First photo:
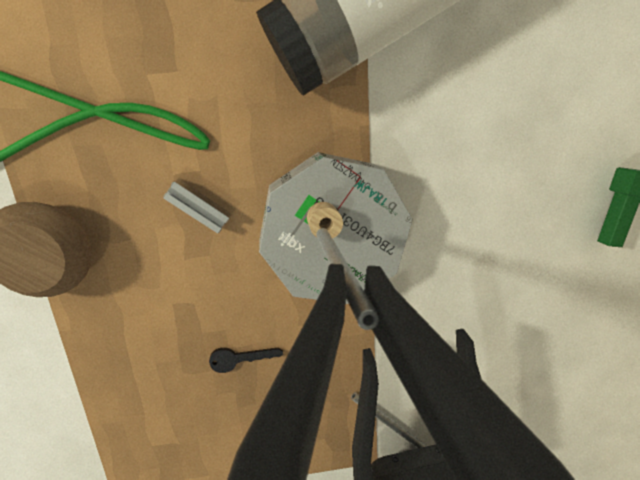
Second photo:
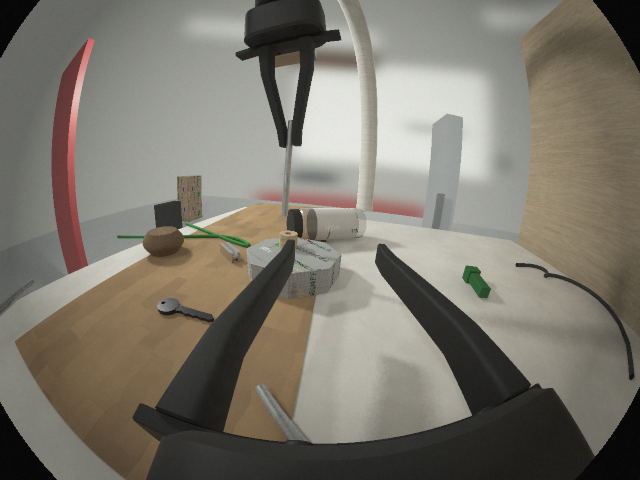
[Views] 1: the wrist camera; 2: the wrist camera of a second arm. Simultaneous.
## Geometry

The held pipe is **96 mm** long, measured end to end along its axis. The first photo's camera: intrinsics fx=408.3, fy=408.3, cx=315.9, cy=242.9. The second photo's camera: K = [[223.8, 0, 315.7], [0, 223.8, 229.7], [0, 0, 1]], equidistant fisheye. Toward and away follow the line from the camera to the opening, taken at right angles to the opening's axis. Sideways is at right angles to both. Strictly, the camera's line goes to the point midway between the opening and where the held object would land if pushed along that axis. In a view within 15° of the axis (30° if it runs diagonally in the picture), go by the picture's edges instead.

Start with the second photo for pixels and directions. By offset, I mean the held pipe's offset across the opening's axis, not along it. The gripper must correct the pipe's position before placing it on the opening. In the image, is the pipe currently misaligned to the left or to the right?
To the left
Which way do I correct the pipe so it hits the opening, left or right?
right
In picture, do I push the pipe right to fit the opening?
Yes
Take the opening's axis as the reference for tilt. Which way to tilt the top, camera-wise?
Toward the camera.
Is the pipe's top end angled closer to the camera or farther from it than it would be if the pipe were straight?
It's angled farther from the camera.
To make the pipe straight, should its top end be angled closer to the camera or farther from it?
It should be angled closer to the camera.
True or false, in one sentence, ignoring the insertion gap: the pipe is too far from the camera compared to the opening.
True, it is too far from the camera.
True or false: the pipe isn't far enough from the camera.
False
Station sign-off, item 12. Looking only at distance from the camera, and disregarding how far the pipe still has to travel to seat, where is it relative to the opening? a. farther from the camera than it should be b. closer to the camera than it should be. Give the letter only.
a
